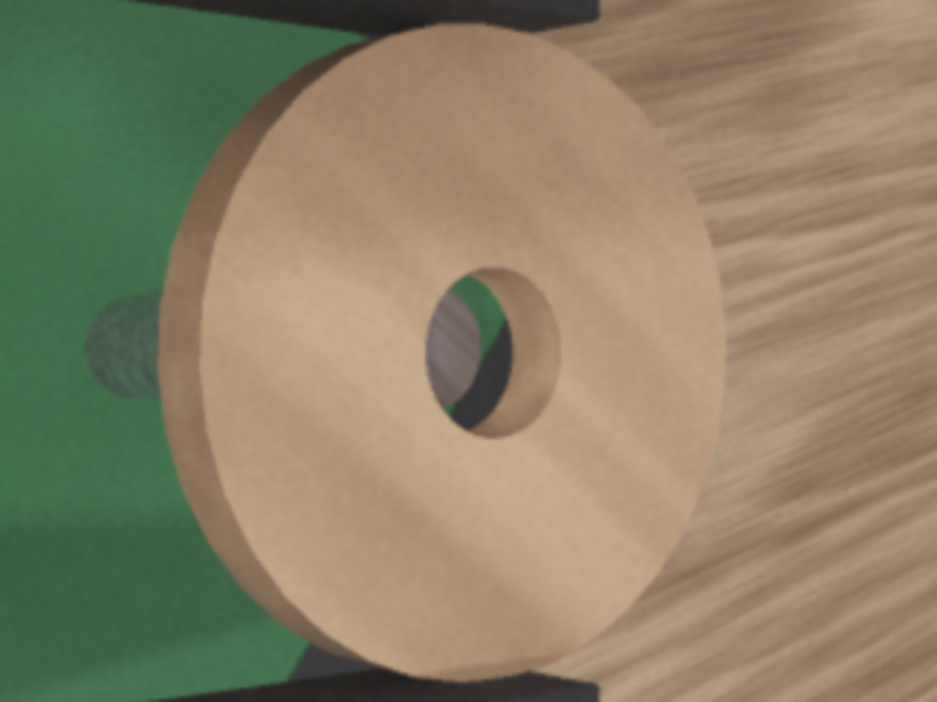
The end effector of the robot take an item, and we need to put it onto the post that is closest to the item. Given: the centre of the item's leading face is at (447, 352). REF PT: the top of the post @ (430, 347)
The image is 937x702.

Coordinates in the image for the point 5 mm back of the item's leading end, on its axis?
(495, 352)
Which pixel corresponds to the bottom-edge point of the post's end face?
(430, 410)
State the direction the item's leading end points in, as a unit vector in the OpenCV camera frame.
[-0.71, 0.00, 0.71]
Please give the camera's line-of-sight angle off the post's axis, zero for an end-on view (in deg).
36.1 deg
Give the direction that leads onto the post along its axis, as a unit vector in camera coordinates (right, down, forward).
[-0.71, 0.00, 0.71]
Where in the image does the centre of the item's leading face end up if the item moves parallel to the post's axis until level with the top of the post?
(429, 352)
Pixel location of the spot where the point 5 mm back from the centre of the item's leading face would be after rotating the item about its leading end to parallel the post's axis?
(495, 352)
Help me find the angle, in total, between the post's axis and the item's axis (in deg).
0.1 deg
